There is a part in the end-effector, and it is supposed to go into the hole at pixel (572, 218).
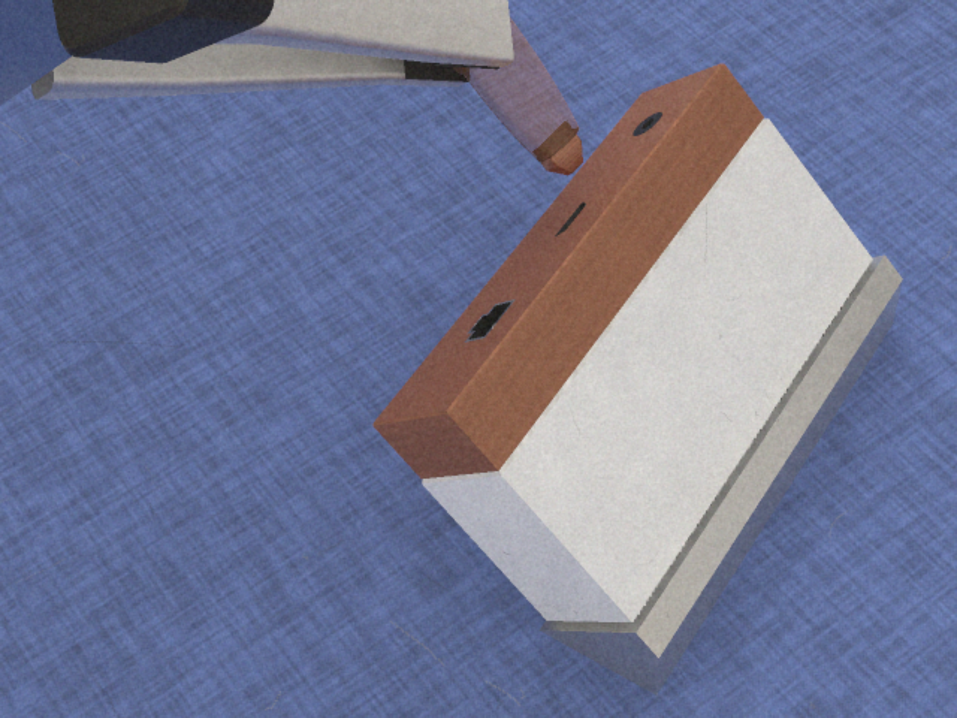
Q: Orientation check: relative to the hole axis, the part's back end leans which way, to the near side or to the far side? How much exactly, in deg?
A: 1° to the far side

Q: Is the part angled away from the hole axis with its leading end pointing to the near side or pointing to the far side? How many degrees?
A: 1° to the near side

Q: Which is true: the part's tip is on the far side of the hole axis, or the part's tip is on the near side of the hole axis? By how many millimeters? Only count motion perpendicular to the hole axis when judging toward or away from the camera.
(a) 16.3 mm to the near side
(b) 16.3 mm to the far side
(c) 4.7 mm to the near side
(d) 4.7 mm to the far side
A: b

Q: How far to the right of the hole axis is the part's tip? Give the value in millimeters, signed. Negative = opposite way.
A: 8.7

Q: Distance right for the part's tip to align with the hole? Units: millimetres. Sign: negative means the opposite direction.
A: -8.7

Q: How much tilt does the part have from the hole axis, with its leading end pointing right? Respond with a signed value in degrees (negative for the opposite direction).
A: -2

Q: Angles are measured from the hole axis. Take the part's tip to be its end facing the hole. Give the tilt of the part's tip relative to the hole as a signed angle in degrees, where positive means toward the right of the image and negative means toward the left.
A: -2°

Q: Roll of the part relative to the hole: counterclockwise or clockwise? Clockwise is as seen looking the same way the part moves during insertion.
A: clockwise
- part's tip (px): (576, 168)
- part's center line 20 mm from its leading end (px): (531, 106)
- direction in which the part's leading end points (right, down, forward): [0.59, 0.75, 0.31]
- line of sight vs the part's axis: 75°
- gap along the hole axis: 4.7 mm
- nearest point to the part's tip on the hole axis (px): (560, 204)
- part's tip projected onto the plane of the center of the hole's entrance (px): (587, 181)
